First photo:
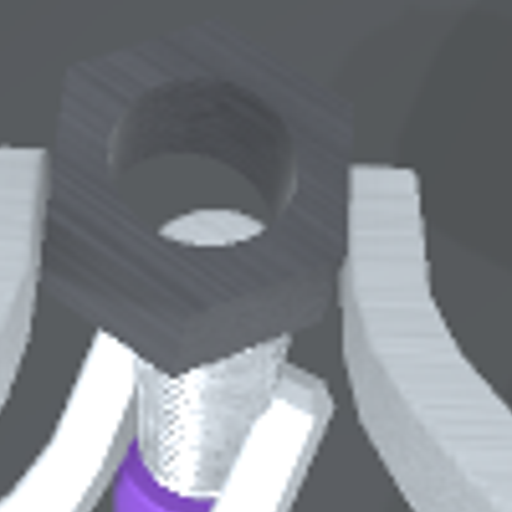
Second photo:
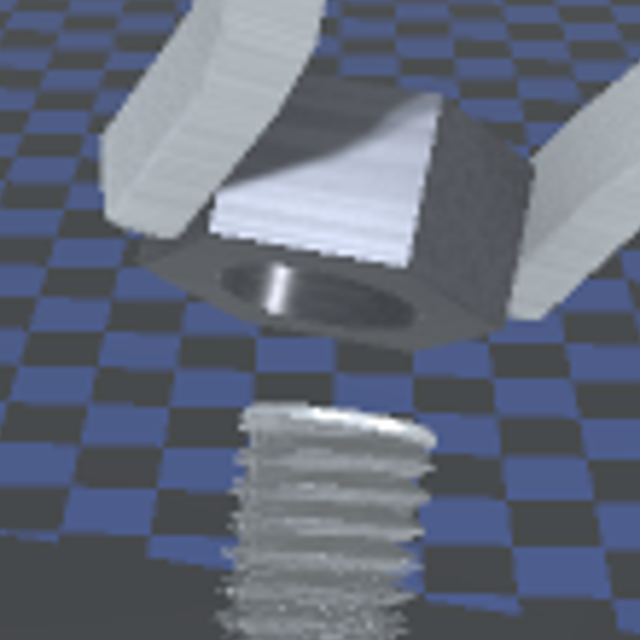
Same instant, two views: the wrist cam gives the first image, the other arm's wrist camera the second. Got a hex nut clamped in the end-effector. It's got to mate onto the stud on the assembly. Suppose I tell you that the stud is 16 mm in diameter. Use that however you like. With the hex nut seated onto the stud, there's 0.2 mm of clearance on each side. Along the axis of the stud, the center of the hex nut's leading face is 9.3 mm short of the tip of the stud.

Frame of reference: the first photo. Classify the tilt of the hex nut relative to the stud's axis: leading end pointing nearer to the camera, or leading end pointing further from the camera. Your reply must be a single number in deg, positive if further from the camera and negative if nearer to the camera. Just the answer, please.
-1

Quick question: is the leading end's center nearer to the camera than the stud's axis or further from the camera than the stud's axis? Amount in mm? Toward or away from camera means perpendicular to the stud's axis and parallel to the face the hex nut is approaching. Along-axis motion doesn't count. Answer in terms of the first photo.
Further, 0.3 mm

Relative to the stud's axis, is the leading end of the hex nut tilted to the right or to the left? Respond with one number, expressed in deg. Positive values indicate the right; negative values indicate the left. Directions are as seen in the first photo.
-5

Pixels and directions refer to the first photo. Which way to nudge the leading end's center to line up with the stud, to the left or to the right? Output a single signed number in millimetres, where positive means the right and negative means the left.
3.1

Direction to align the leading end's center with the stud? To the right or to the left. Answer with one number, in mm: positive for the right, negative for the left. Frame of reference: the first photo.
3.1
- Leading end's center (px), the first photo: (185, 231)
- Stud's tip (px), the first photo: (216, 279)
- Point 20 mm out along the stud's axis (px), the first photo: (224, 182)
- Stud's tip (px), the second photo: (339, 421)
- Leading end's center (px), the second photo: (317, 298)
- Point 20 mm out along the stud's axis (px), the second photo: (371, 174)
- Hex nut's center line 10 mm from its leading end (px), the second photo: (343, 178)
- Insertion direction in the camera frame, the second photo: [-0.13, 0.99, -0.10]
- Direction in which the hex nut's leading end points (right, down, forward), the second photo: [-0.21, 0.97, -0.16]
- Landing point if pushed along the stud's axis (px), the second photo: (302, 414)
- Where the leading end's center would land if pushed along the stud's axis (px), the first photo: (183, 274)

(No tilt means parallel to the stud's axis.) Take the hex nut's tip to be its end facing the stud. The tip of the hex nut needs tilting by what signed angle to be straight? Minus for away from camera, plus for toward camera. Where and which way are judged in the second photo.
-3°

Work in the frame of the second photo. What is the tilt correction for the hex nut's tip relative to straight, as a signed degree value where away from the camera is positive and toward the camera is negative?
+3°
